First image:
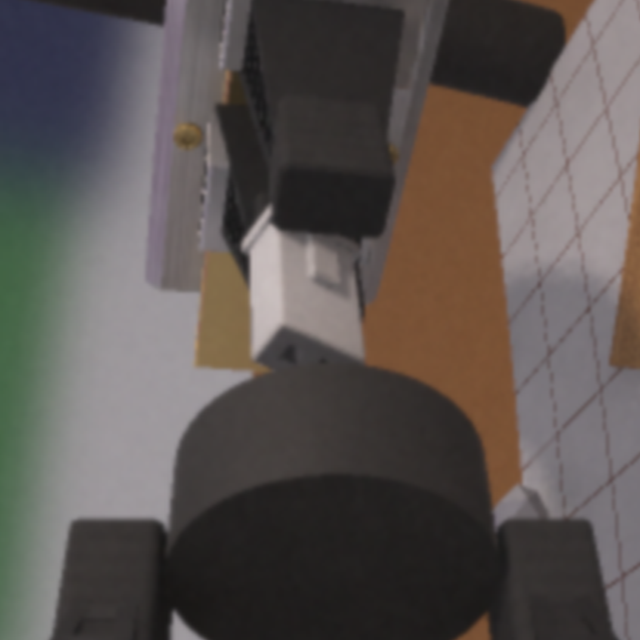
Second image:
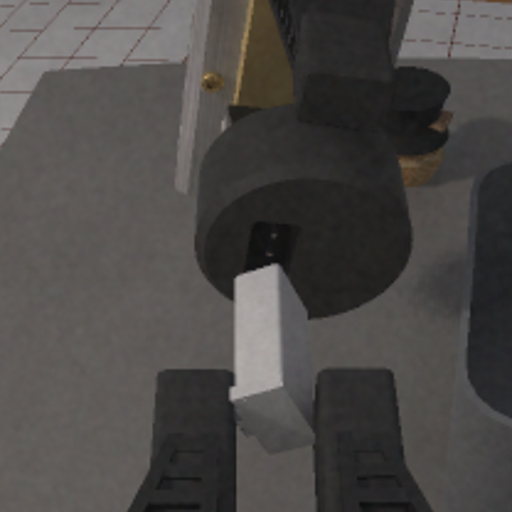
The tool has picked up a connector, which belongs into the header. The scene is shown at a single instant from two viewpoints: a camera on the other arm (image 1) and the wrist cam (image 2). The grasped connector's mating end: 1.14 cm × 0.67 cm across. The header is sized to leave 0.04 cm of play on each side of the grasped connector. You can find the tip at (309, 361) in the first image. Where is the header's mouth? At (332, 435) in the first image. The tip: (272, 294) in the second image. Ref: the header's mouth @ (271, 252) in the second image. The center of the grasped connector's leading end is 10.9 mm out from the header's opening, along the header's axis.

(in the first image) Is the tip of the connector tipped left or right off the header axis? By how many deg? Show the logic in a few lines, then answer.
Tip at (309, 361)
20 mm back along its center line: (301, 254)
If it were straight, that would be at (308, 254)
The difference has a component of 6.2 px left
At about 8.06 px/mm, that's 6.2 / 8.06 = 0.8 mm
Its tail end leans asin(0.8 / 20) = 2° that way, so its tip points right
Answer: 2° right

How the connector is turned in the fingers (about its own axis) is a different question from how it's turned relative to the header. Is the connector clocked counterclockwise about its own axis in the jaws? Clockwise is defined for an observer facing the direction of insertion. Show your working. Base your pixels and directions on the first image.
Across its tip, its midline runs from (265, 342) to (351, 380)
Square in the fingers, that would run from (258, 357) to (359, 365)
So it's rolled about 24° counterclockwise
Answer: Yes

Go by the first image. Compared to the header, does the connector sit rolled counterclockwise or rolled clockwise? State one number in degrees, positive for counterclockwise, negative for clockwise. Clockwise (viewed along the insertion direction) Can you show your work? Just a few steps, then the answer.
Across its tip, its midline runs from (265, 342) to (351, 380)
Matched to the header, that would run from (257, 363) to (360, 360)
So it's rolled about 32° counterclockwise
Answer: 32

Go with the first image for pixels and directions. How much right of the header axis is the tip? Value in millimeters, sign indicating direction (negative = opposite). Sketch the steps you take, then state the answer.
Tip at (309, 361), header at (332, 435)
Gap along the axis ≈ 10.9 mm
Pushed straight in, it lands at (309, 432)
Its miss has a component of 22.9 px left
Scale that way ≈ 9.54 px/mm
Offset = 22.9 / 9.54 = 2.4 mm
Answer: -2.4

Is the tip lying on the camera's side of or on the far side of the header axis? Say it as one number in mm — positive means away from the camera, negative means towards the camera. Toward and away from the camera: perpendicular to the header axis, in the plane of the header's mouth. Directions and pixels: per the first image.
-0.5

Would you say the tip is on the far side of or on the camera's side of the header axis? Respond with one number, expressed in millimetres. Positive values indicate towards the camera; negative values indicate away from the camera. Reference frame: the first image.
0.5
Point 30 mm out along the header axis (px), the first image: (327, 261)
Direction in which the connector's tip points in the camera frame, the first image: [0.04, 0.76, -0.65]
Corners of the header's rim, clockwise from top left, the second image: (253, 220), (303, 226), (289, 281), (242, 276)
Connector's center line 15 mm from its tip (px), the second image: (274, 377)
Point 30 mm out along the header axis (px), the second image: (274, 416)
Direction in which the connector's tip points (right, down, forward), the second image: [0.00, -0.76, 0.65]
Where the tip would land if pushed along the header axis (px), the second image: (271, 240)

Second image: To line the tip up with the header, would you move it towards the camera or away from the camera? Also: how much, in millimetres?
2.5 mm away

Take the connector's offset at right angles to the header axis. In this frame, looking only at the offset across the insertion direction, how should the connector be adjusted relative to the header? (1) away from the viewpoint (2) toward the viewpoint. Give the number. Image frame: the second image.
1

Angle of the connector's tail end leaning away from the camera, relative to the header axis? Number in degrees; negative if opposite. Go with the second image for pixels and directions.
-2
